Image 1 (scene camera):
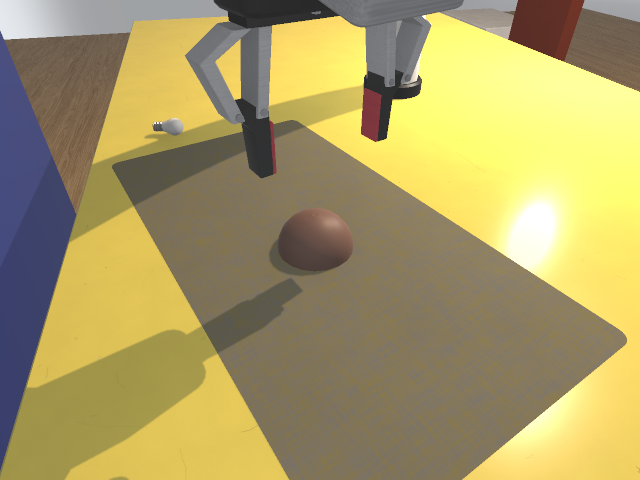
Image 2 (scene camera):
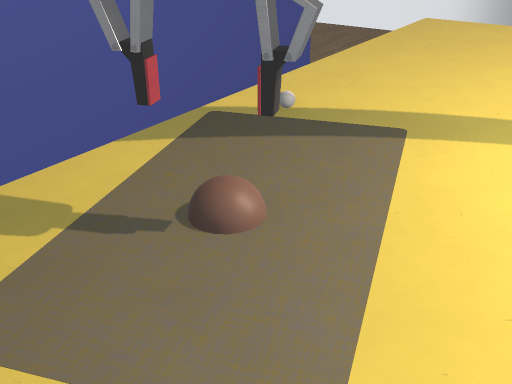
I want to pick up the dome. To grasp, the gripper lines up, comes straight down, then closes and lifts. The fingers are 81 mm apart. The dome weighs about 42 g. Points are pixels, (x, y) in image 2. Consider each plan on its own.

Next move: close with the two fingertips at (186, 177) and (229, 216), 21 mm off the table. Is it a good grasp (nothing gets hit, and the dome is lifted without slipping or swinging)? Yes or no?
No

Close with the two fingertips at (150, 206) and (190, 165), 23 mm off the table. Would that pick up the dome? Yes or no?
No
